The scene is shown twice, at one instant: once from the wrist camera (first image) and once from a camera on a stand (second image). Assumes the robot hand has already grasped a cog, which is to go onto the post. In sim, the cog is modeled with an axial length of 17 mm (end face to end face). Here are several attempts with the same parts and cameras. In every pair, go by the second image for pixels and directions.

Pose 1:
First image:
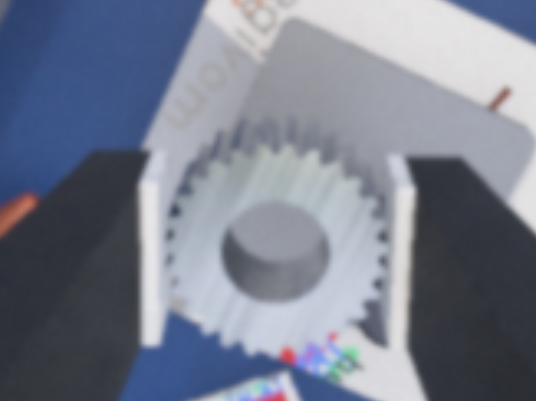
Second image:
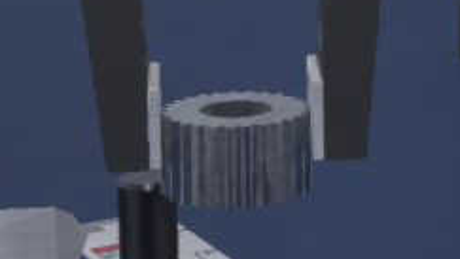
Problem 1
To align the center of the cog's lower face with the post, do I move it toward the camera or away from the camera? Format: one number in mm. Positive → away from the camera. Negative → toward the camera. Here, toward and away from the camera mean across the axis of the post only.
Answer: +16.6

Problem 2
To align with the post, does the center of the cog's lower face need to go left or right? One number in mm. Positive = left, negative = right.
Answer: +18.9
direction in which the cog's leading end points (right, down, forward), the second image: [-0.01, 0.99, 0.11]

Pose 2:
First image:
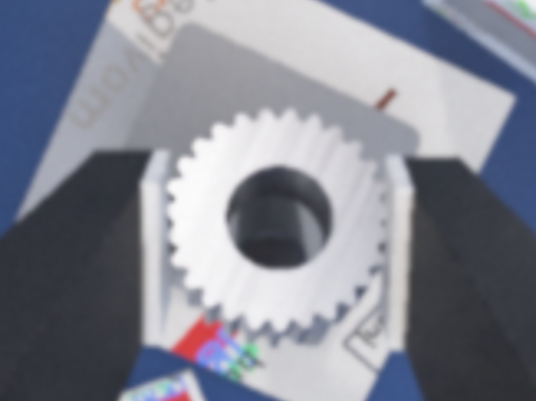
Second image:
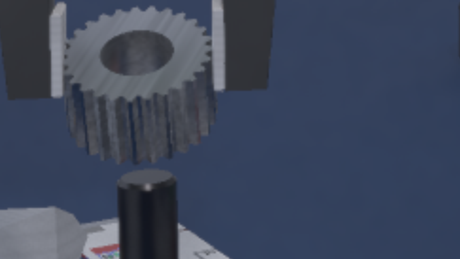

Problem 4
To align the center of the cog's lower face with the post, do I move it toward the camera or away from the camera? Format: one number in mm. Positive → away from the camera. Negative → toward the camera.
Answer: +7.2

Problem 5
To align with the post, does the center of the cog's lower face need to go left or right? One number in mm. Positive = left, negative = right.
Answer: -0.3
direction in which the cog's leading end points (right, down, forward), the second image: [-0.03, 0.85, 0.53]

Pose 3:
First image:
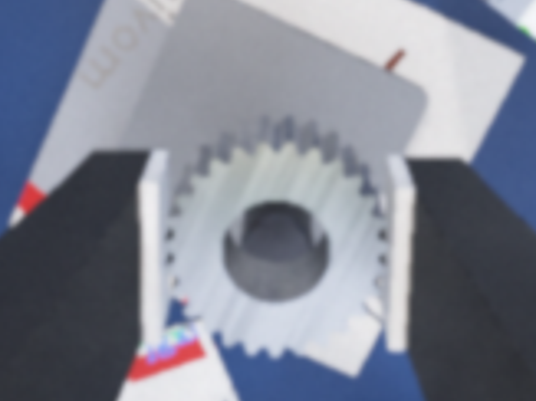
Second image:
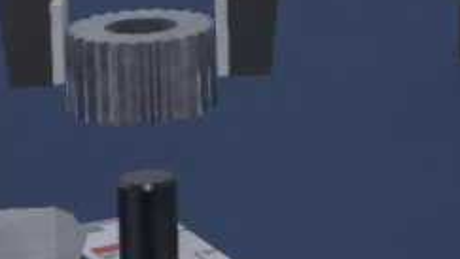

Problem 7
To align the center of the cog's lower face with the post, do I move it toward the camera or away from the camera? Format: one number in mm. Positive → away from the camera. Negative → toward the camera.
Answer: +12.3

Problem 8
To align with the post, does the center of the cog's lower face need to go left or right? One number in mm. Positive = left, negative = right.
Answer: -0.1
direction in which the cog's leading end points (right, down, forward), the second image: [0.01, 0.99, 0.13]

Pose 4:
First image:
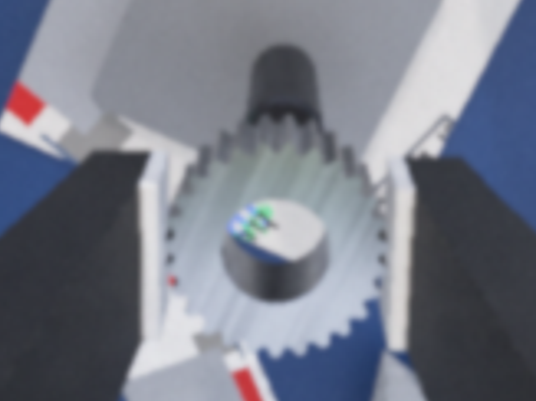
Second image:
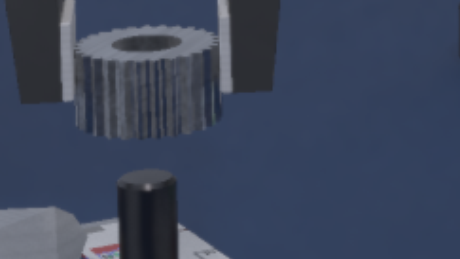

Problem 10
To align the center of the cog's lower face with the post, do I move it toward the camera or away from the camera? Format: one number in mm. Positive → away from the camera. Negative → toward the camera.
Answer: -9.8

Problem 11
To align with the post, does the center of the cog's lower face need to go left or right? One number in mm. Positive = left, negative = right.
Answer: +1.0
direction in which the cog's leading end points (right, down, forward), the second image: [0.00, 0.99, 0.14]

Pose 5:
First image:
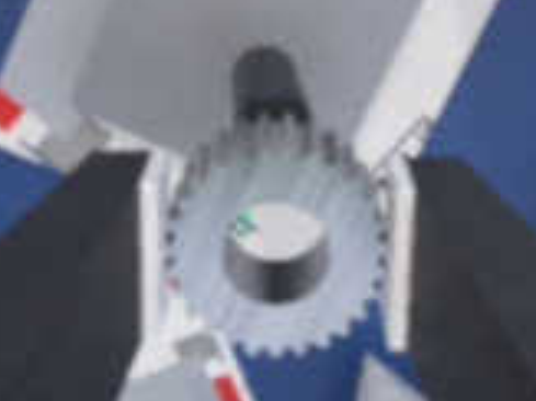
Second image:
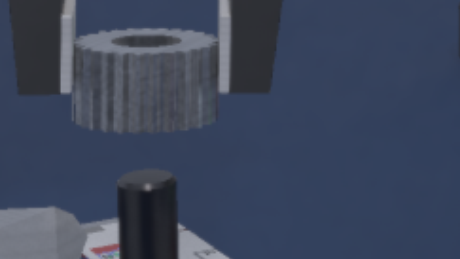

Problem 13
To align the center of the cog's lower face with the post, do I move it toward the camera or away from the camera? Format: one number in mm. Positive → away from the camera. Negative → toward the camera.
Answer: -10.7

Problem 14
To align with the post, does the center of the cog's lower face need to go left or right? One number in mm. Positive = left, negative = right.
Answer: +0.2
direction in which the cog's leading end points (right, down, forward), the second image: [-0.02, 1.00, 0.07]
